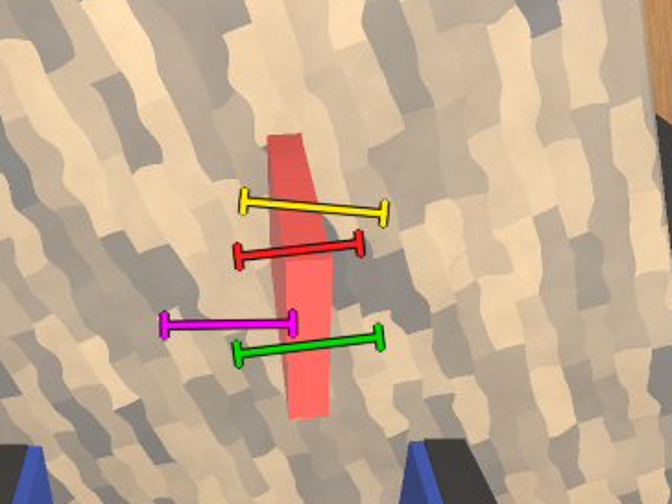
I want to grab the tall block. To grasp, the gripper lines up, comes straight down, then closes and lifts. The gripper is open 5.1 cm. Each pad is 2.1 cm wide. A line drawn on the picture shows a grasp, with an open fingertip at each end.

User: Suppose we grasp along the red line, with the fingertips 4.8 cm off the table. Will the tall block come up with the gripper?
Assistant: Yes
